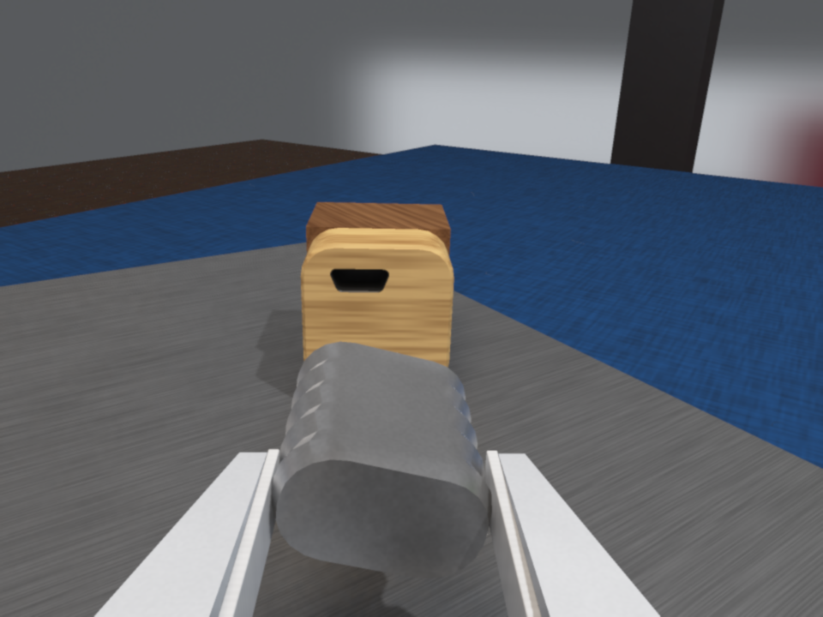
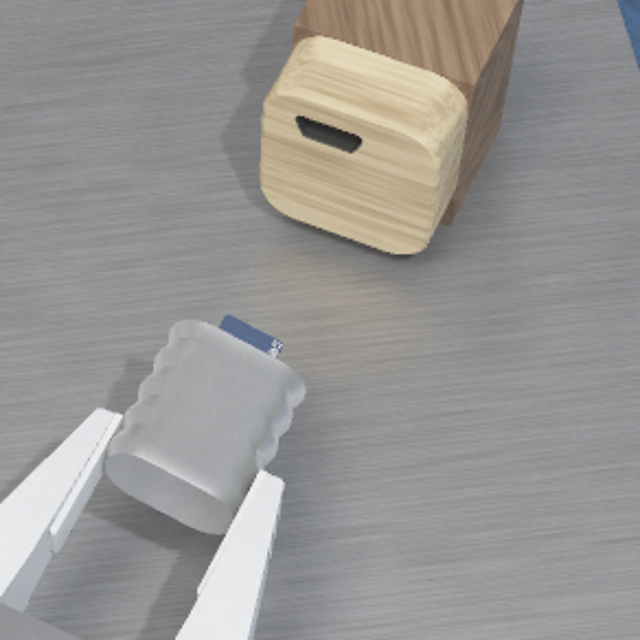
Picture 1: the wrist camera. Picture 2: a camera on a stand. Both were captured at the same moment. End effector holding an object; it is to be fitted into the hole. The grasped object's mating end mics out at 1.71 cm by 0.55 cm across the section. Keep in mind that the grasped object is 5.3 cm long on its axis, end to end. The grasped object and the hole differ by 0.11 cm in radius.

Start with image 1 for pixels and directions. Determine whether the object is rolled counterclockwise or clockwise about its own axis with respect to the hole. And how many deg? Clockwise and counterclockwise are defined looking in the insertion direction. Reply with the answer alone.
Clockwise, 14 degrees

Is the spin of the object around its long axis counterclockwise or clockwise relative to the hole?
Clockwise

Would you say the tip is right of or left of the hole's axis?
Right

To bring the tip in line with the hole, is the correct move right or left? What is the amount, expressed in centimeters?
Left, 0.78 cm

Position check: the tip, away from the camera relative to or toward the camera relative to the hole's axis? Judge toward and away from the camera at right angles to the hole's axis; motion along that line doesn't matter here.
Toward

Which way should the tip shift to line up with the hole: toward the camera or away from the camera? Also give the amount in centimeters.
Away, 0.08 cm
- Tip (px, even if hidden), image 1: (381, 373)
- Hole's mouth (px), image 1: (359, 280)
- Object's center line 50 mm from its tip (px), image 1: (383, 508)
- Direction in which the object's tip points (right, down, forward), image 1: [-0.05, -0.37, 0.93]
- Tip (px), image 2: (253, 333)
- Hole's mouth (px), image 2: (328, 135)
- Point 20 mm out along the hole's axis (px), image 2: (299, 187)
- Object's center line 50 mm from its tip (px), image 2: (174, 484)
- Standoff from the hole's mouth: 6.91 cm
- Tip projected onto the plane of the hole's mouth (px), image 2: (355, 143)
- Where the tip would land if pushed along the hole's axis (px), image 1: (382, 280)

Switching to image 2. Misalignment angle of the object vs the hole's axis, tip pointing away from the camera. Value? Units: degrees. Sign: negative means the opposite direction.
0
